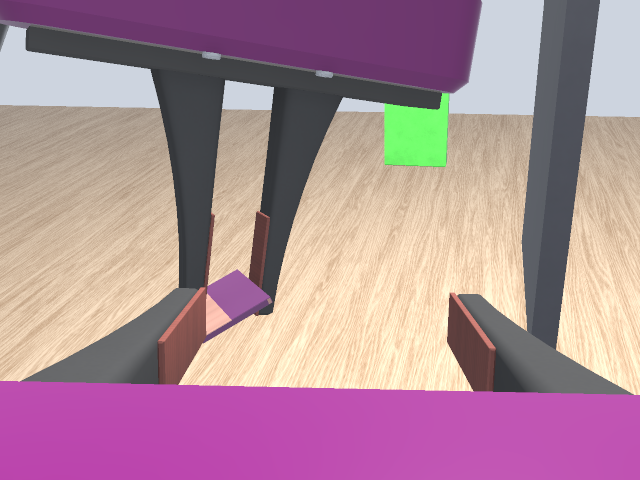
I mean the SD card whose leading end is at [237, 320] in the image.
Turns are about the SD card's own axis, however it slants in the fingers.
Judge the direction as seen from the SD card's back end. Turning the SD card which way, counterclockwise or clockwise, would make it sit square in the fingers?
counterclockwise

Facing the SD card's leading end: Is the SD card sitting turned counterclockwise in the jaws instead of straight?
yes

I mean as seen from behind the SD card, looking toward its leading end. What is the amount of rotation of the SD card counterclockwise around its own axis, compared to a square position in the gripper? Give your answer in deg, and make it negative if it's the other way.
-32

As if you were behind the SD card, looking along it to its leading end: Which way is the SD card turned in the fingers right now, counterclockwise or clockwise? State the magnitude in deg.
clockwise, 32 deg
